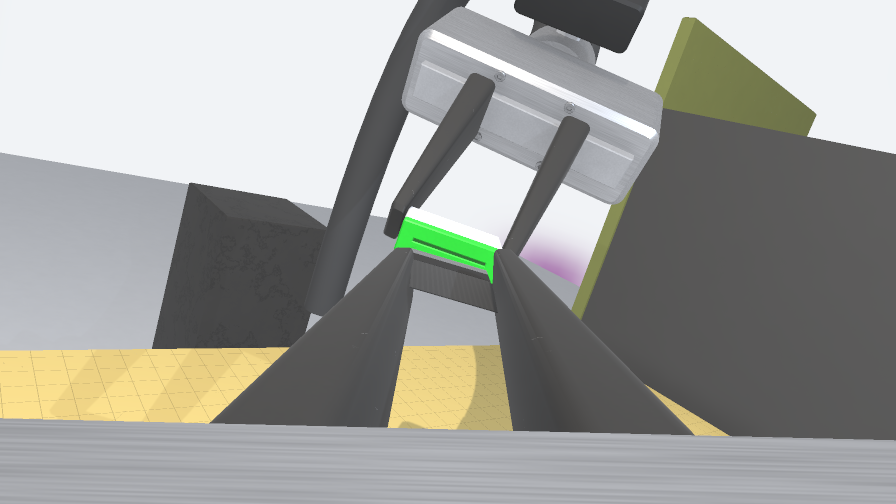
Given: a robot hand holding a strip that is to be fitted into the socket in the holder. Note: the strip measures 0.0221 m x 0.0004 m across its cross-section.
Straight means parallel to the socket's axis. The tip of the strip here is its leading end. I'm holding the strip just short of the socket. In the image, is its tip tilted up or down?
Up

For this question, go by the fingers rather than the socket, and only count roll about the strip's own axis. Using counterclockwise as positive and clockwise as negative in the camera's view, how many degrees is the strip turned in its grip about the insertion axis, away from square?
-17.0°

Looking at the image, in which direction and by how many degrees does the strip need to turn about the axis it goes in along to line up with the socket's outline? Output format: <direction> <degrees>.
clockwise 1.8

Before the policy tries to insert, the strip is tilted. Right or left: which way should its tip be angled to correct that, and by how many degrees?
Right, 3.5 degrees

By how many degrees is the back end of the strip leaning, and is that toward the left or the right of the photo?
3.5°, toward the right.
